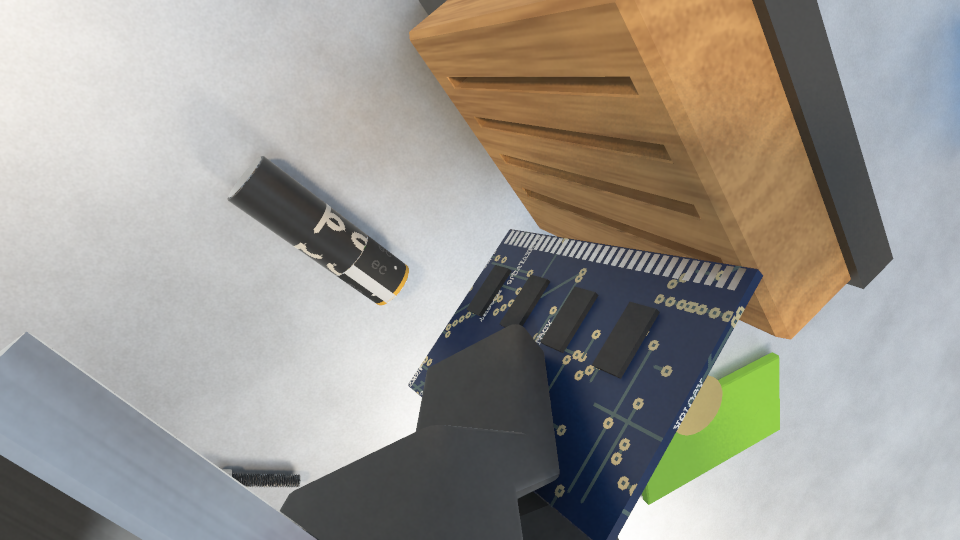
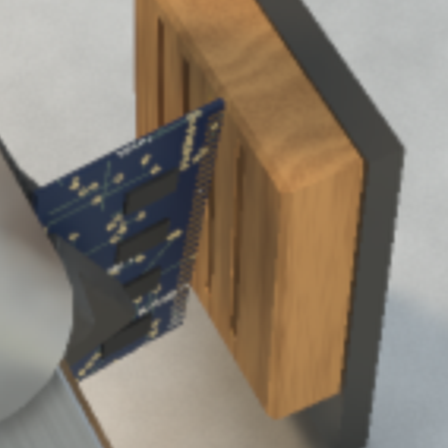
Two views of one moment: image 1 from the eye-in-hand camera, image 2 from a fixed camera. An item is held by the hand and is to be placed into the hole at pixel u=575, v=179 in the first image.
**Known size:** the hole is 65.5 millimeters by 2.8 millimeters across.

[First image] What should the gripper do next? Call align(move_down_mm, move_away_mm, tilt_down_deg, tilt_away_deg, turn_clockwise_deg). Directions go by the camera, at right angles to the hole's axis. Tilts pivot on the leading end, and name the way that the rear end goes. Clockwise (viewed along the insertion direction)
align(-13.1, 4.8, -14, 2, 2)
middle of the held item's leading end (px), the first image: (604, 245)
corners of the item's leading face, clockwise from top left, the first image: (512, 228), (751, 267), (756, 273), (517, 232)
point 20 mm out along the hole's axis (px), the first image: (500, 246)
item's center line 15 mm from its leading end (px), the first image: (562, 313)
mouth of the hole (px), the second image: (210, 202)
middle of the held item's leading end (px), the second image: (201, 215)
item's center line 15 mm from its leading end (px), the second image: (139, 248)
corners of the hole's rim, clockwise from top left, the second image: (209, 96), (216, 107), (210, 298), (204, 287)
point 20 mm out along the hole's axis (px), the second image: (118, 240)
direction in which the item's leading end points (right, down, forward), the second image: [0.80, -0.34, 0.50]
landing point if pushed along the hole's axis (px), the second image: (231, 202)
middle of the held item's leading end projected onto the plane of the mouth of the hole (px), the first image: (629, 222)
